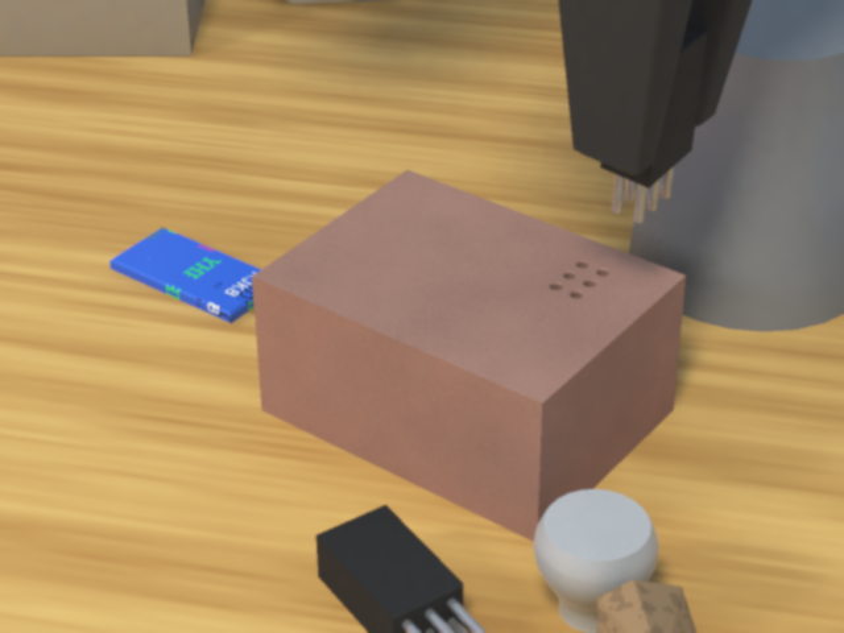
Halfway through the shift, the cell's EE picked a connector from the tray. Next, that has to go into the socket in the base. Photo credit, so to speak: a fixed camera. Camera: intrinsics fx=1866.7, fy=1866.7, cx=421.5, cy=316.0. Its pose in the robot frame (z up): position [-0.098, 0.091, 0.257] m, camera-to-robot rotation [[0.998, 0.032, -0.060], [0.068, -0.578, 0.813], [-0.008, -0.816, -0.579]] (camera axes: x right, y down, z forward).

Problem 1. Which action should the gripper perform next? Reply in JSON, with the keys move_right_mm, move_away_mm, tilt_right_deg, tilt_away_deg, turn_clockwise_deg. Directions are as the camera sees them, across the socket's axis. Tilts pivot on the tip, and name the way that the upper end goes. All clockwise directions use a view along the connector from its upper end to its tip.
{"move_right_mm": -11.6, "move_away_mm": 4.5, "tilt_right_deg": -2, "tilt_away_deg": 5, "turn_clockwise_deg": 0}
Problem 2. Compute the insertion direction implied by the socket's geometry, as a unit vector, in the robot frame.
[0.00, 0.00, -1.00]
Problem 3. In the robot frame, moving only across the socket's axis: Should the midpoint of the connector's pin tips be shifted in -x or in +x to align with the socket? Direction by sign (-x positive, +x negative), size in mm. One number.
11.4
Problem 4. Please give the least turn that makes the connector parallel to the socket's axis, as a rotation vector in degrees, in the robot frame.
[-5, -2, 0]
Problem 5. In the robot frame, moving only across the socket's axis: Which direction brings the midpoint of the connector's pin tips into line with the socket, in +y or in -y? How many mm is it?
+y, 5.0 mm
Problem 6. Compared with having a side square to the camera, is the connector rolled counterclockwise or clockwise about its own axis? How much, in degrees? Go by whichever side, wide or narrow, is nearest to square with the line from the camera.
clockwise, 28°
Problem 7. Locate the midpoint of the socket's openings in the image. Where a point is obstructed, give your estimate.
(579, 279)
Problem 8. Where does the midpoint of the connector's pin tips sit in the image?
(641, 203)
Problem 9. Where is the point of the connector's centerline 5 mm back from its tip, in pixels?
(643, 182)
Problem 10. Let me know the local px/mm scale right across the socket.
4.8
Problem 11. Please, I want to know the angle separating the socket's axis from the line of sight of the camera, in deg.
56°
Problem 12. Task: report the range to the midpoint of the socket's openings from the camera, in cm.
39.4 cm
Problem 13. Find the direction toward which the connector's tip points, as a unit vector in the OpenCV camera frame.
[-0.02, 0.76, 0.64]
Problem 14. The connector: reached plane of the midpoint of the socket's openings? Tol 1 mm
no
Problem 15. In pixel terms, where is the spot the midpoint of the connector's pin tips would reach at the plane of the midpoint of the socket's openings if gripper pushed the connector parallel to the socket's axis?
(634, 294)
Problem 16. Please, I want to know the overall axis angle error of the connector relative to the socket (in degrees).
5°
